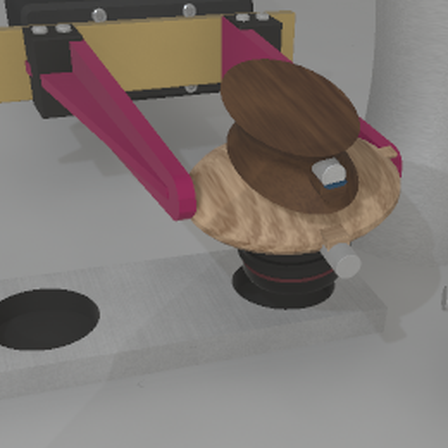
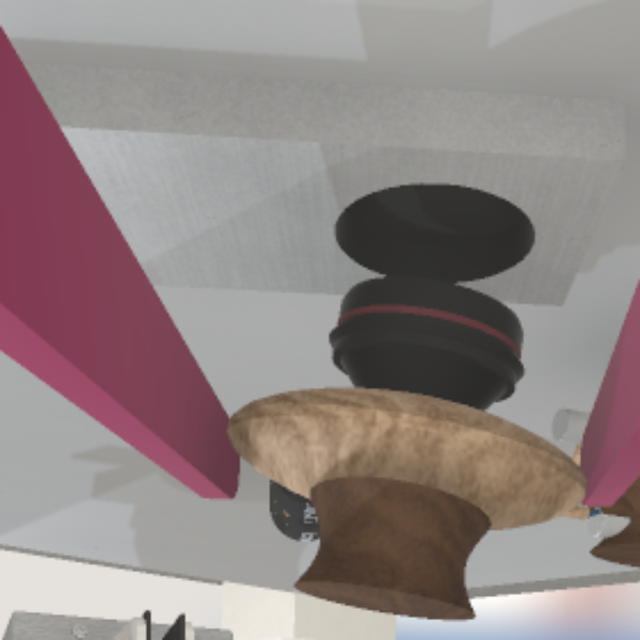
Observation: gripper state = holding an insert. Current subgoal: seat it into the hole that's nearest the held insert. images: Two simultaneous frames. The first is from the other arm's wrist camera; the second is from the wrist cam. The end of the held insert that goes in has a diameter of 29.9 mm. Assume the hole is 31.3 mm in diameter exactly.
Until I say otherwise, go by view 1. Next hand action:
Tilt the insert's rear end 6° to the right and 7° away from the viewer, pivoting on its leading end. Move the insert 3 mm to the left and 6 mm away from the viewer. Then guide it straight in.
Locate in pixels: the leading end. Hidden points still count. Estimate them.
(294, 264)
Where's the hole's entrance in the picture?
(283, 281)
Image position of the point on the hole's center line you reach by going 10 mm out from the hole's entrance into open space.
(285, 252)
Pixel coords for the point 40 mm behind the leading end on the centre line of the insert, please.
(288, 132)
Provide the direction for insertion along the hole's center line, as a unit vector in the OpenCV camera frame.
[-0.05, 0.76, 0.64]
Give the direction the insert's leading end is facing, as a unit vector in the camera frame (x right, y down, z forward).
[0.06, 0.68, 0.73]
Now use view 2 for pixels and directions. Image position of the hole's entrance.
(435, 238)
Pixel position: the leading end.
(434, 314)
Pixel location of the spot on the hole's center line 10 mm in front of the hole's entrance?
(433, 299)
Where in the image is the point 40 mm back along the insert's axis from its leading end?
(393, 556)
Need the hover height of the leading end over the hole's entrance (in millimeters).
9 mm
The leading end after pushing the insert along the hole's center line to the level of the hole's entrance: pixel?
(435, 258)
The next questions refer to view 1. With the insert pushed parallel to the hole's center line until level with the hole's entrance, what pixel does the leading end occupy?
(292, 292)
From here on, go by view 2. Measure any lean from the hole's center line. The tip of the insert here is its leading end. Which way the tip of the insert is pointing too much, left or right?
It points too much to the right.
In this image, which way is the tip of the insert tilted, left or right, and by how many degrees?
Right, 8 degrees
